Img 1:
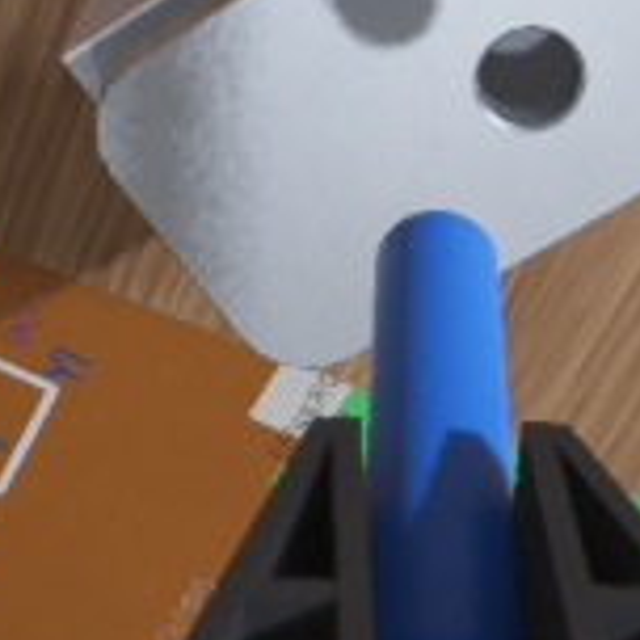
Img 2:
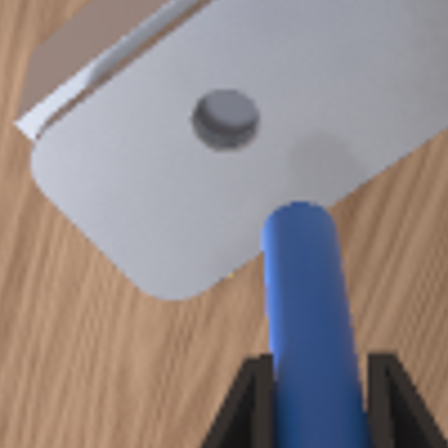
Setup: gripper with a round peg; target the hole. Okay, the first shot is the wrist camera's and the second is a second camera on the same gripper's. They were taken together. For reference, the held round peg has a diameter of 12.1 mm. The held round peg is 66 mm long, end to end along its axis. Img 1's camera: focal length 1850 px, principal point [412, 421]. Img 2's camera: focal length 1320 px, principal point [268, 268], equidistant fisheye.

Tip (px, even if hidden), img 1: [436, 258]
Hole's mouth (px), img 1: [529, 80]
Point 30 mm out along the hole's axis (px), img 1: [557, 193]
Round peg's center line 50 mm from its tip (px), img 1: [438, 571]
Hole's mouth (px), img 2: [226, 121]
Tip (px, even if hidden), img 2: [299, 230]
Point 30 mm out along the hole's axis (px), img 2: [219, 197]
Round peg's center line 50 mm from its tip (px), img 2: [321, 421]
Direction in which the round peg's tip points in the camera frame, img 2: [-0.04, -0.53, 0.85]
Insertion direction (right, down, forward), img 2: [0.01, -0.53, 0.85]
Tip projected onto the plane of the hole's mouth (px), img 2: [297, 114]
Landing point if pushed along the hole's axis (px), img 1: [416, 82]
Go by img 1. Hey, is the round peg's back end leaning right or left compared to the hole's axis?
Left
